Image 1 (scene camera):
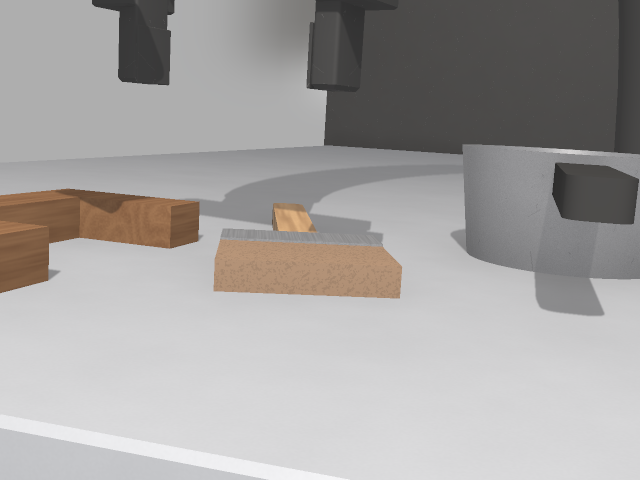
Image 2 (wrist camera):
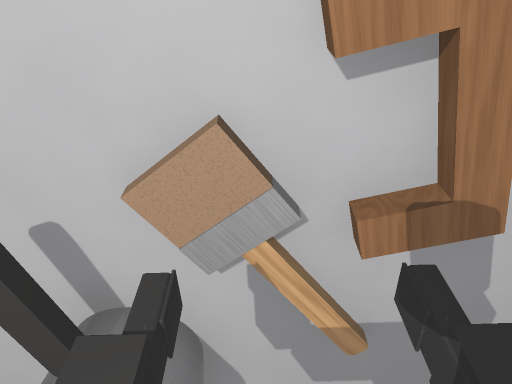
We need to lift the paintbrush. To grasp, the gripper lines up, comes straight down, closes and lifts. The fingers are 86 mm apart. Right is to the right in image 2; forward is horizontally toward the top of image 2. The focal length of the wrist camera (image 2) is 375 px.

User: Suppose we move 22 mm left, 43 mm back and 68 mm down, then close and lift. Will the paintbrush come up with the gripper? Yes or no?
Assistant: Yes

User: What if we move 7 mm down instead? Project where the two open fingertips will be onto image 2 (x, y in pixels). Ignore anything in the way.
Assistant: (182, 275) and (392, 268)

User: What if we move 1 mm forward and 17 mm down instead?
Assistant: (185, 255) and (385, 249)

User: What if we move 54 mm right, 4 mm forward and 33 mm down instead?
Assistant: (306, 227) and (491, 221)
